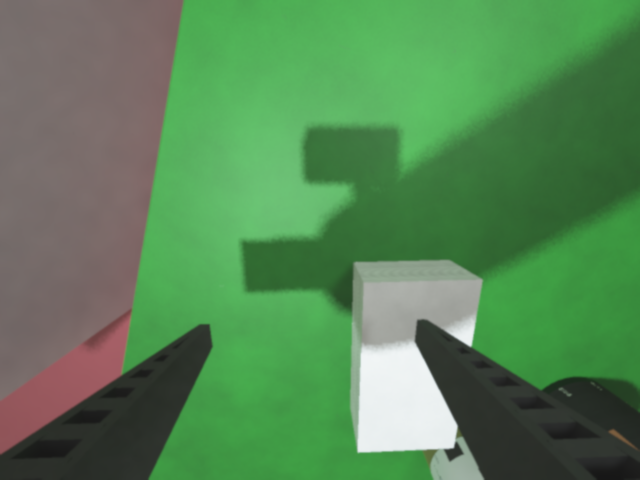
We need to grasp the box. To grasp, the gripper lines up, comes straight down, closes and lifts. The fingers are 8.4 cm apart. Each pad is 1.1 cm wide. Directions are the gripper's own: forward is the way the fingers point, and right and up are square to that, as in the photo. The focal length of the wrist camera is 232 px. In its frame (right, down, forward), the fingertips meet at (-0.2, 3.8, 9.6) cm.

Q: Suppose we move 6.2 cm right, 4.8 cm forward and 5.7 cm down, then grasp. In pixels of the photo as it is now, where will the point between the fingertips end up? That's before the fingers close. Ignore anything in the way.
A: (406, 358)

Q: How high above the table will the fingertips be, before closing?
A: 1.8 cm

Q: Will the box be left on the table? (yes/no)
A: no
